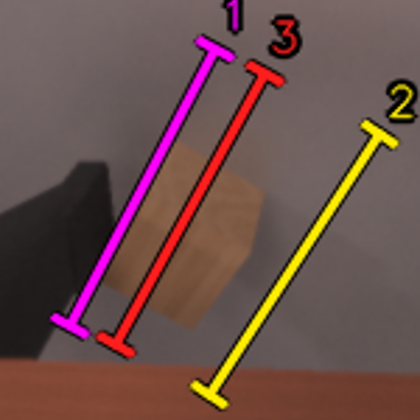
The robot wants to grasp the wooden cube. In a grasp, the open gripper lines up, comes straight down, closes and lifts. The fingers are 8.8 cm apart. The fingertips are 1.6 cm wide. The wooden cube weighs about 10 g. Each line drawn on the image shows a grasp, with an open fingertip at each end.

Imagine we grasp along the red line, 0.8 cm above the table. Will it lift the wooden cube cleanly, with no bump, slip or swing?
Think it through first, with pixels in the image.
Open fingertips: [115, 344] and [265, 73]
Way in: clear.
The fingers overlap it by 1.8 cm from their tips.
Width at the pads: 2.6 cm
Once gripped, the pads press on it head-on.
Weight: about 10 g
Center of mass: [183, 232], 0.1 cm horizontally from the middle of where it's gripped
The pads can hold that.
Answer: Yes
